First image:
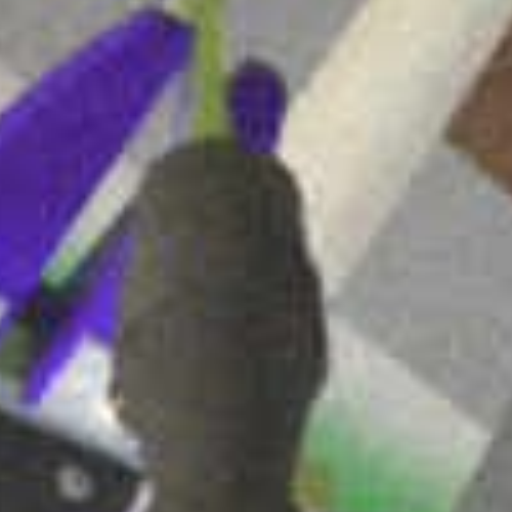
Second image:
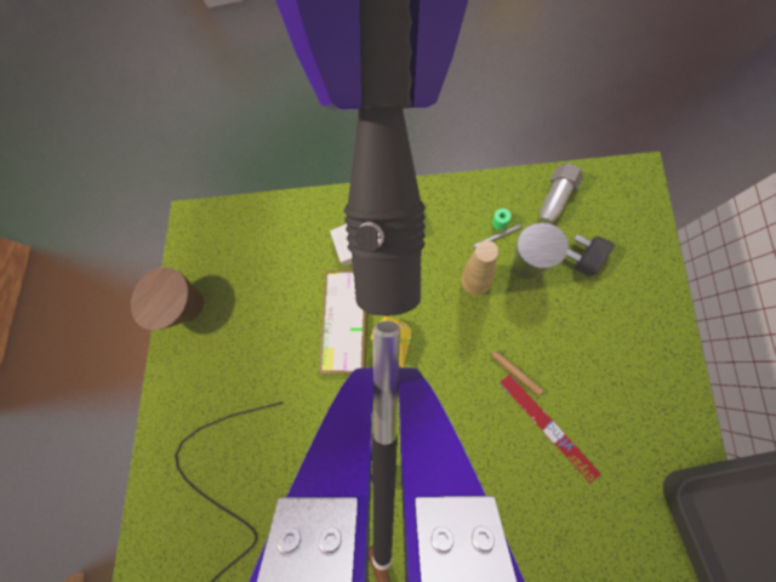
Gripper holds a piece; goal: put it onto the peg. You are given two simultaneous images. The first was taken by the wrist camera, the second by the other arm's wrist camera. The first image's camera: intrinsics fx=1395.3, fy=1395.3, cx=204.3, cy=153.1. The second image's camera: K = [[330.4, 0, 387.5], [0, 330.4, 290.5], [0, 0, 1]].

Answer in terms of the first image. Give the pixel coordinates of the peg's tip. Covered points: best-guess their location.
(203, 183)
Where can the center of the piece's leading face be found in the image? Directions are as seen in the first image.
(218, 208)
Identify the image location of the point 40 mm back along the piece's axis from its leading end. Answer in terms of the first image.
(220, 450)
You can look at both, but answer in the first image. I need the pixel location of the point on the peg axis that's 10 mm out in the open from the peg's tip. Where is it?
(206, 232)
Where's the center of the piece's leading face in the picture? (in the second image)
(388, 299)
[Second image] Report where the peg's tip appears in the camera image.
(387, 326)
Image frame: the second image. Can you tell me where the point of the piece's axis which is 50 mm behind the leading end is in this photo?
(380, 109)
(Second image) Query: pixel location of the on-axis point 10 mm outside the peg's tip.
(387, 298)
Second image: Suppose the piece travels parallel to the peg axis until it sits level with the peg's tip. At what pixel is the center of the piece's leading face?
(387, 322)
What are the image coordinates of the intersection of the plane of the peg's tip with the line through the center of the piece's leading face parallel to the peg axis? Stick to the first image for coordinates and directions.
(215, 169)
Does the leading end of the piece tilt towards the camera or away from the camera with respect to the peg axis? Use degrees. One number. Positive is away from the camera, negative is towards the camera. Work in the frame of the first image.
2
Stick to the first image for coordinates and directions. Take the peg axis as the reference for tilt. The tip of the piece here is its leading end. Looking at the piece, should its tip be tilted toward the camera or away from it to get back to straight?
toward
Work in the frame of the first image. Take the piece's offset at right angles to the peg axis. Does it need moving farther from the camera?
Yes.
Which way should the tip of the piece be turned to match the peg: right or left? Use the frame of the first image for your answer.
Left
